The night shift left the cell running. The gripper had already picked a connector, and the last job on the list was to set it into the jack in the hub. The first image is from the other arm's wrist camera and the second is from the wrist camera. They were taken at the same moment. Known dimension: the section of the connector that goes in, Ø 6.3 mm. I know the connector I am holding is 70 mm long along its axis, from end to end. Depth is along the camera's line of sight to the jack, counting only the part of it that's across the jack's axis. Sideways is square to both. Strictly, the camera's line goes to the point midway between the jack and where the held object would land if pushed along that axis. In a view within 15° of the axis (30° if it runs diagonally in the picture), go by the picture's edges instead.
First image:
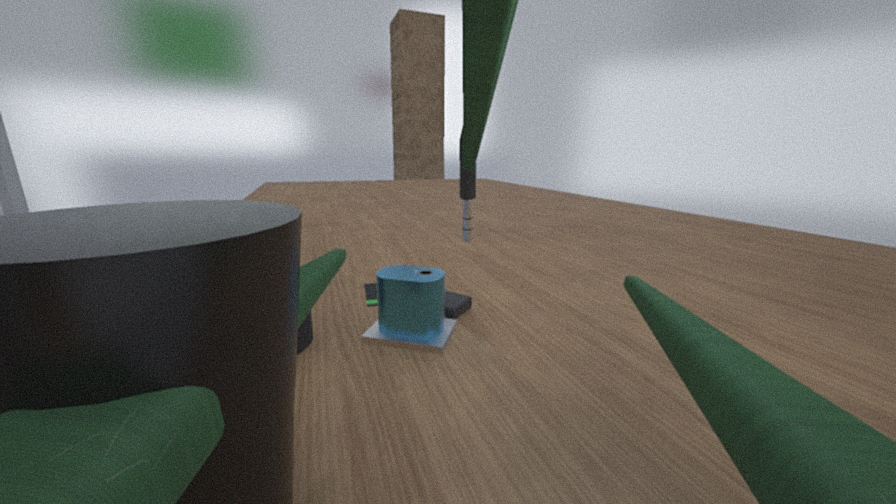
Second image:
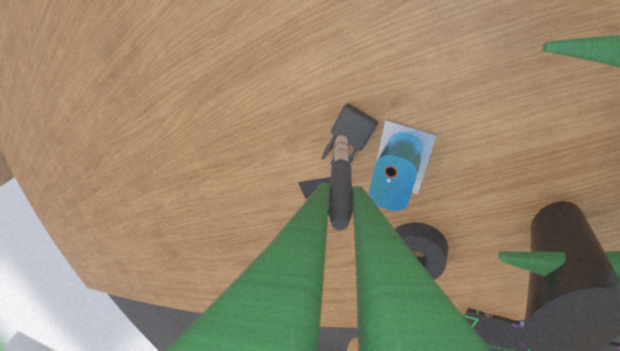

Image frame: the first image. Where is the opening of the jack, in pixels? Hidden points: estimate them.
(425, 272)
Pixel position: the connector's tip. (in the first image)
(467, 240)
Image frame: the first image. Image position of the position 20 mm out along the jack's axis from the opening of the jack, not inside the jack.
(425, 238)
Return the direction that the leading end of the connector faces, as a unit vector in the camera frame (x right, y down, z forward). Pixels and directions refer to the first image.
[0.03, 0.82, 0.57]
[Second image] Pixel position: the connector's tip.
(341, 140)
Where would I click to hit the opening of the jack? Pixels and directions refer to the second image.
(390, 171)
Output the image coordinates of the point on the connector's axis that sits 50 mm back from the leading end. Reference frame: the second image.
(340, 192)
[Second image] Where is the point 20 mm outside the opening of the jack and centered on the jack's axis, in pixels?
(382, 189)
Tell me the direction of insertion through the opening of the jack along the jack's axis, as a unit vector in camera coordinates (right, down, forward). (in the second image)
[0.41, -0.49, 0.77]
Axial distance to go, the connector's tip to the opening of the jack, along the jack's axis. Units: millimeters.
14 mm
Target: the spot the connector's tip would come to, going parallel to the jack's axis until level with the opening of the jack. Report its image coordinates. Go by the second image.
(349, 130)
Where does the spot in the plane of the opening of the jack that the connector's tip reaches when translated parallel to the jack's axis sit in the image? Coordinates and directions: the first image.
(467, 261)
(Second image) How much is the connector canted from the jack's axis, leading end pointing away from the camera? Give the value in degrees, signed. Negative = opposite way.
+8.4
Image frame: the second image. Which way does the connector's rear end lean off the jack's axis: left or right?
Right
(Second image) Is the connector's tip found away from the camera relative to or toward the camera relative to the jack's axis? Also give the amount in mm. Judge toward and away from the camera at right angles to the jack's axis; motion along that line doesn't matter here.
Toward, 9 mm
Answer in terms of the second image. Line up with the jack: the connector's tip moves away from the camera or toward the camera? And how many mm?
Away, 9 mm
